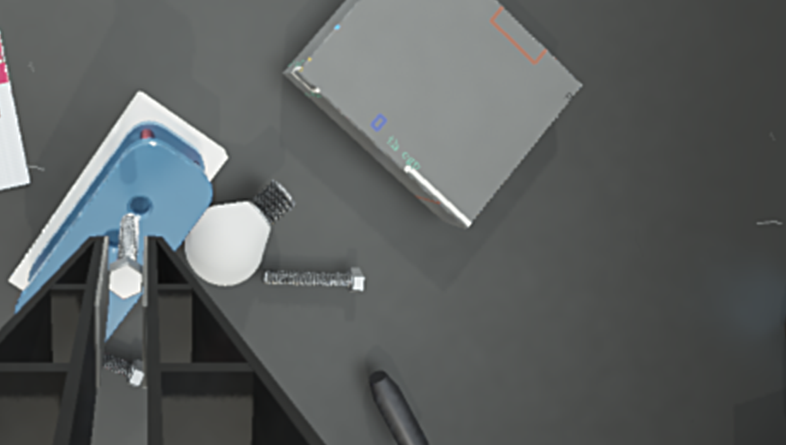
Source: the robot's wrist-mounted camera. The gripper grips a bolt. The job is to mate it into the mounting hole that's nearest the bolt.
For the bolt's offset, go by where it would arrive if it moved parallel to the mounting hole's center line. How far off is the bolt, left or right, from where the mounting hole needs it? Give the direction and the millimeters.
2.7 mm left
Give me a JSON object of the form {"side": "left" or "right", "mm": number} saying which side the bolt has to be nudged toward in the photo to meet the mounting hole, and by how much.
{"side": "right", "mm": 2.7}
